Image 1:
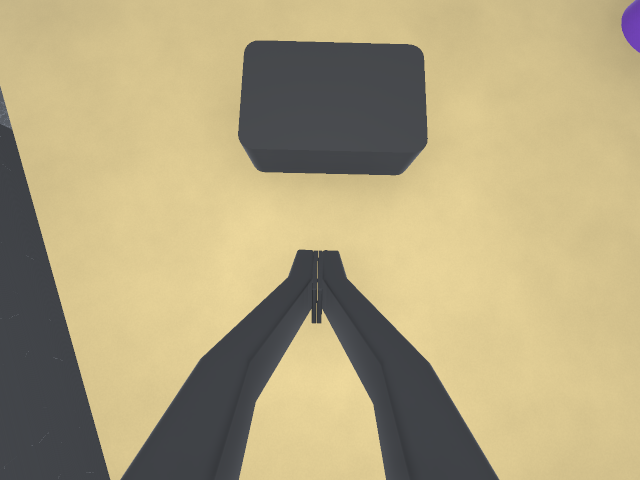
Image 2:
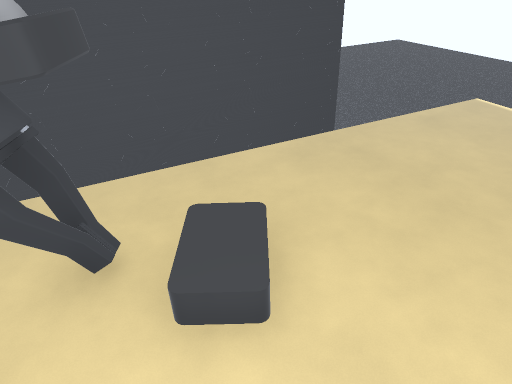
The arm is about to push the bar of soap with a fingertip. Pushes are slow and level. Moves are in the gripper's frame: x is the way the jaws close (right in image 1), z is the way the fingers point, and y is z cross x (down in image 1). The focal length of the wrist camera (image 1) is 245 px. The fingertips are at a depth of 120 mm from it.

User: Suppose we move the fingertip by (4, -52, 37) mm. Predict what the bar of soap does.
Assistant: It slides along with almost no turn.

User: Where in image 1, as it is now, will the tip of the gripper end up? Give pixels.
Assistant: (328, 143)

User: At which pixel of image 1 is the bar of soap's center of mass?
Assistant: (332, 112)

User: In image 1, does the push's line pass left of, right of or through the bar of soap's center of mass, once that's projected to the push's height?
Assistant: Through it

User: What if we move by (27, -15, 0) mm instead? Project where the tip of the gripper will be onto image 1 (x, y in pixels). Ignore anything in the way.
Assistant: (376, 240)

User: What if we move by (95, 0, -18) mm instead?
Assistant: (540, 294)
